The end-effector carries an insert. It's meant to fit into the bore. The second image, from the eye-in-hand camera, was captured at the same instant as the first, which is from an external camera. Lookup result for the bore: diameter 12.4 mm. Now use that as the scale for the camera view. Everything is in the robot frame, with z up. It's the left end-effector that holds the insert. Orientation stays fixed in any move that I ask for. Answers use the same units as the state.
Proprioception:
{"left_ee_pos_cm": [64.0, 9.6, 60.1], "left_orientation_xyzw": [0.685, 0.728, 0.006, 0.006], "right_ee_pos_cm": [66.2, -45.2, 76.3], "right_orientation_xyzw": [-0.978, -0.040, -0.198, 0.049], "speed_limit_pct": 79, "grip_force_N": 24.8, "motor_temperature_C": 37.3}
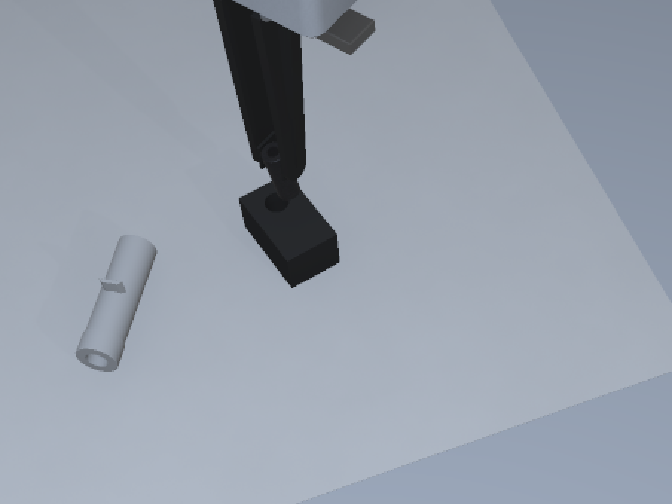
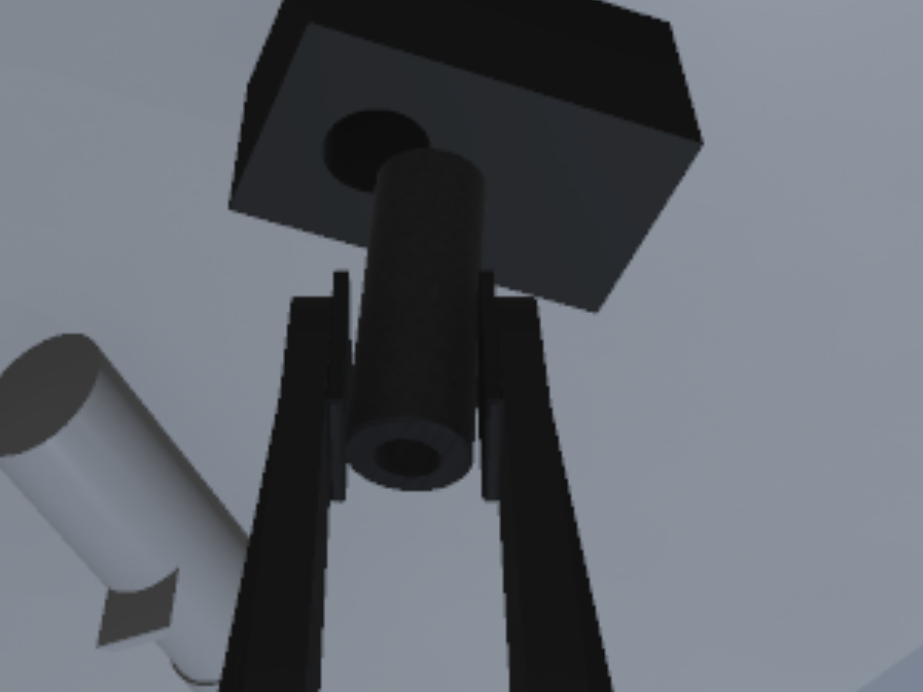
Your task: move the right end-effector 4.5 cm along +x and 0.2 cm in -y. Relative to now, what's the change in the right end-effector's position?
[4.5, -0.2, 0.0]
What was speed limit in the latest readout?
79%
